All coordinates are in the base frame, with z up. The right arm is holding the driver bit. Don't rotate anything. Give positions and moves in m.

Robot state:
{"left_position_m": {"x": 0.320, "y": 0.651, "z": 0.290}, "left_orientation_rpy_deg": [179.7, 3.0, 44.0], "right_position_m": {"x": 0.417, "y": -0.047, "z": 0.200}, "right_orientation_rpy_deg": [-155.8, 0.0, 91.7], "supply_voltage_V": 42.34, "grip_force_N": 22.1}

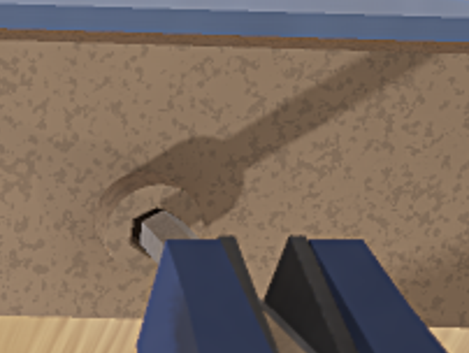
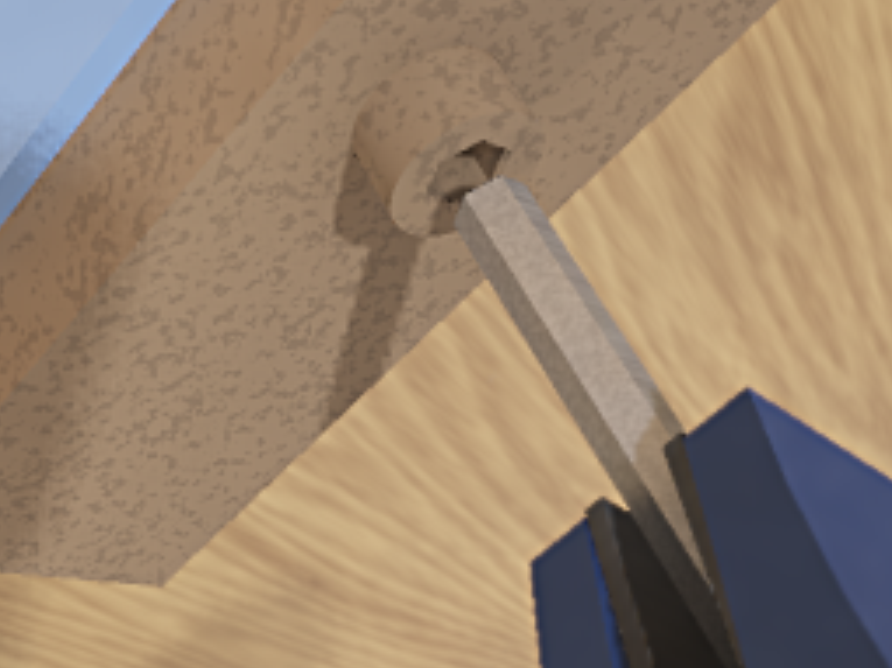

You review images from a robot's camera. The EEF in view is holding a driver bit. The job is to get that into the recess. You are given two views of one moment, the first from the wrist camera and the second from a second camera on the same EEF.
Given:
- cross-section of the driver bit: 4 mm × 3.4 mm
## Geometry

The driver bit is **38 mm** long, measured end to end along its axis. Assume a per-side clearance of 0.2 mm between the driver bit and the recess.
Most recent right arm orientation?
[-155.8, 0.0, 91.7]
